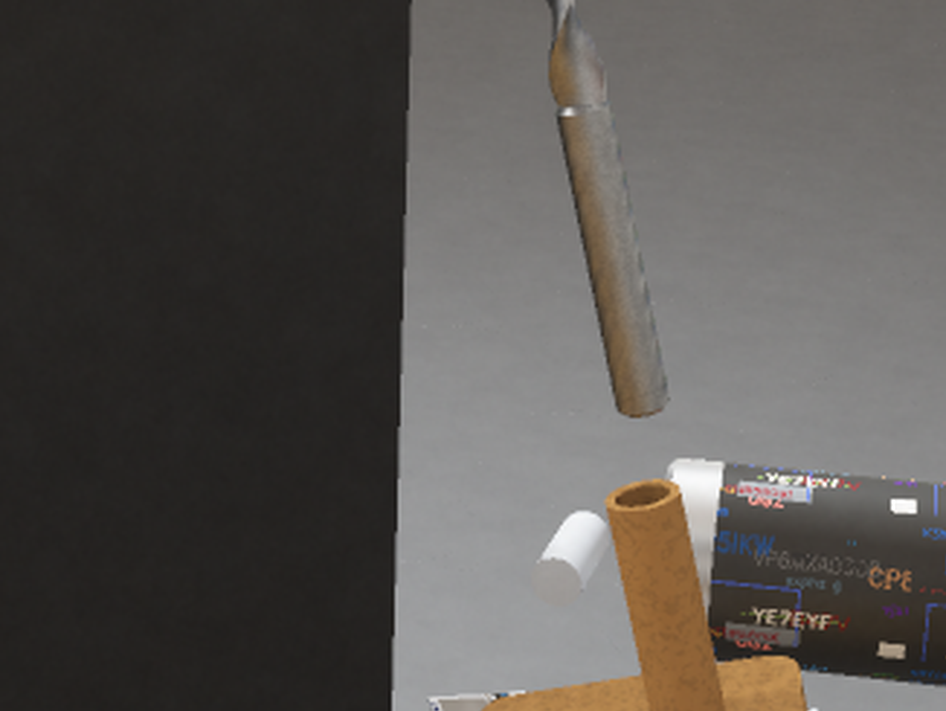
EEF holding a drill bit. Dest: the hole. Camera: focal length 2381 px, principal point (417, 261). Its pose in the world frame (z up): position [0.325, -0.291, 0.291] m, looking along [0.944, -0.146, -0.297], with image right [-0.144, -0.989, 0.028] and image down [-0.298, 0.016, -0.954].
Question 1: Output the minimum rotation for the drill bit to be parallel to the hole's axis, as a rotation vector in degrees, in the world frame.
[0, 0, 0]
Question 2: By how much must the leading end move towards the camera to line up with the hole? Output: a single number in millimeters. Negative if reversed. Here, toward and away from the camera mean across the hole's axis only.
-10.3
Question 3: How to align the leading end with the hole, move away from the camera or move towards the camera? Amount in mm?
away, 10.3 mm
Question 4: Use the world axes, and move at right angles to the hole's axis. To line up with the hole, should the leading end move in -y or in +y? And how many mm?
+y, 0.6 mm
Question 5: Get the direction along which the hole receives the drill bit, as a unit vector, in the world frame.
[-0.06, -0.24, -0.97]
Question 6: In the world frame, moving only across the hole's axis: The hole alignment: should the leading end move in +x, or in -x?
+x
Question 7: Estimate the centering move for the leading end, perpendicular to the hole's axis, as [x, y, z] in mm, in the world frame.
[10.5, 0.6, -0.8]
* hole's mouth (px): (642, 495)
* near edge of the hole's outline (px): (644, 505)
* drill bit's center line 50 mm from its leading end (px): (562, 7)
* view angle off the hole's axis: 68 deg
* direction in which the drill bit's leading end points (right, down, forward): [0.21, 0.94, 0.27]
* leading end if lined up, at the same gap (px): (619, 385)
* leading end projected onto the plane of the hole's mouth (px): (667, 522)
